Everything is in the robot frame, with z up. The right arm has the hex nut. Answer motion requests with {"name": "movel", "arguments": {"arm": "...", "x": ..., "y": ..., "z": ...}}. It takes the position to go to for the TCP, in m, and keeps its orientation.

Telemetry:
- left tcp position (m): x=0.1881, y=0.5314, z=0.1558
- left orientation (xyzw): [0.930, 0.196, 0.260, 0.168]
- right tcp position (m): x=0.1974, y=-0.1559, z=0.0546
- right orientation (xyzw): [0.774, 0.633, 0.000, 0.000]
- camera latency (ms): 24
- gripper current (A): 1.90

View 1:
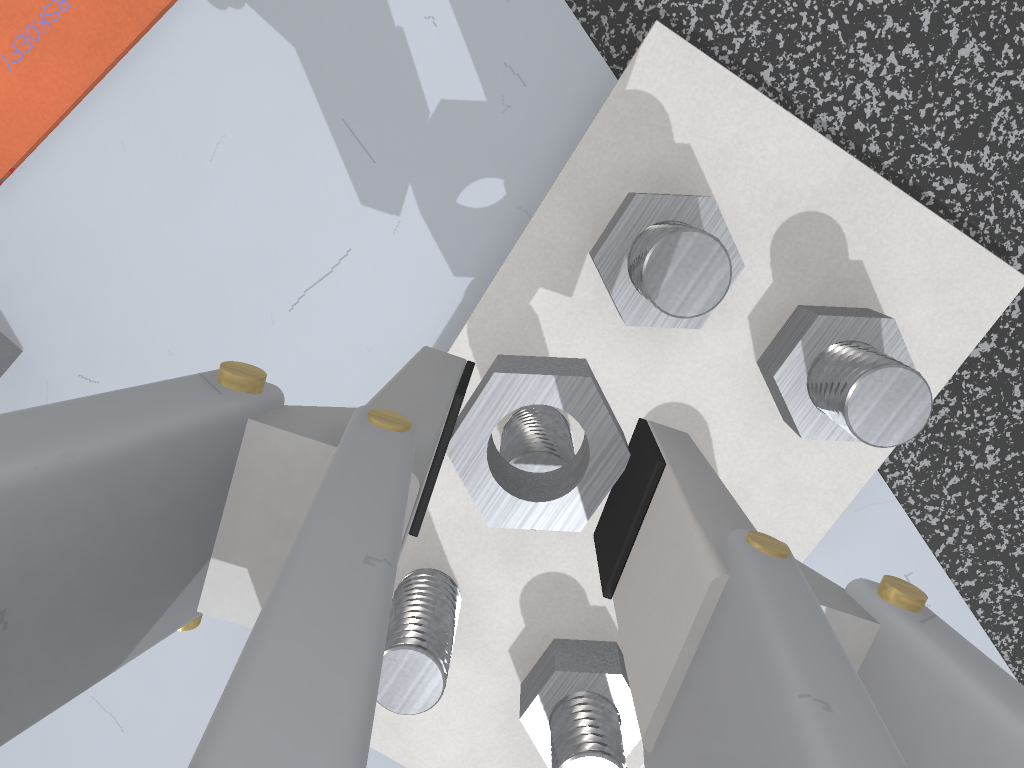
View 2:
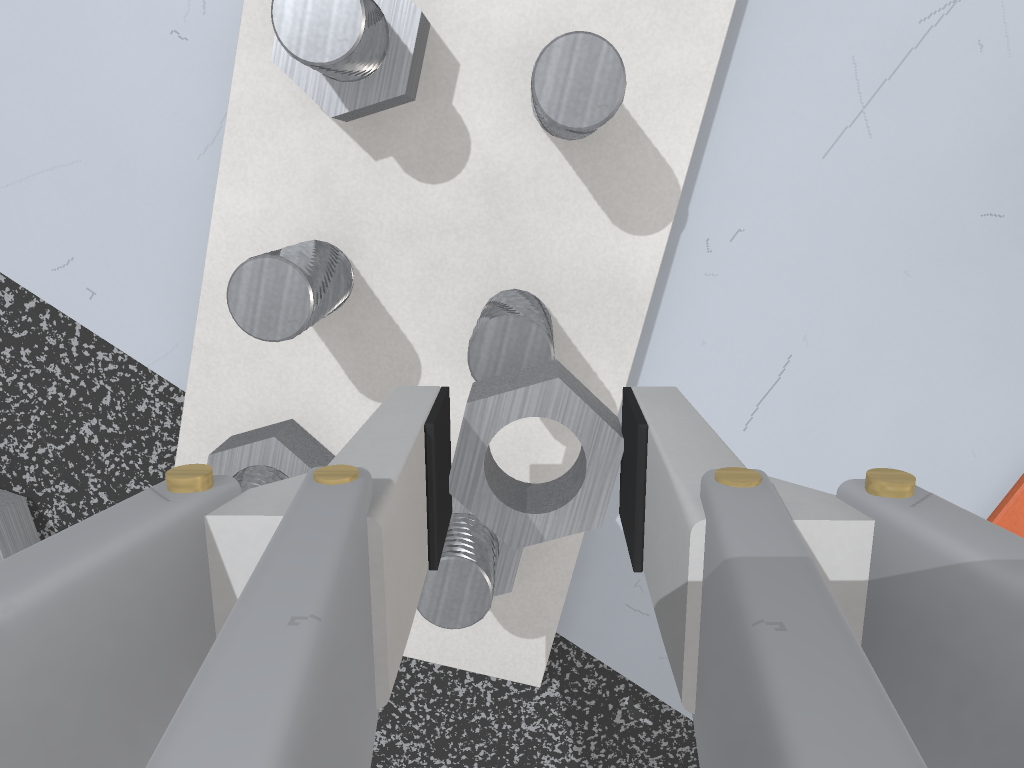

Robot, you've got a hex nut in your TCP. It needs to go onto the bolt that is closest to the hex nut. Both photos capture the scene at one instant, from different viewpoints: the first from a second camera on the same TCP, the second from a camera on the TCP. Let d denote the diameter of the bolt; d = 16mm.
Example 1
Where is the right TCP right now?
x=0.1974, y=-0.1559, z=0.0546
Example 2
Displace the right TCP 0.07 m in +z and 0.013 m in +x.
{"name": "movel", "arguments": {"arm": "right", "x": 0.2104, "y": -0.1559, "z": 0.1246}}
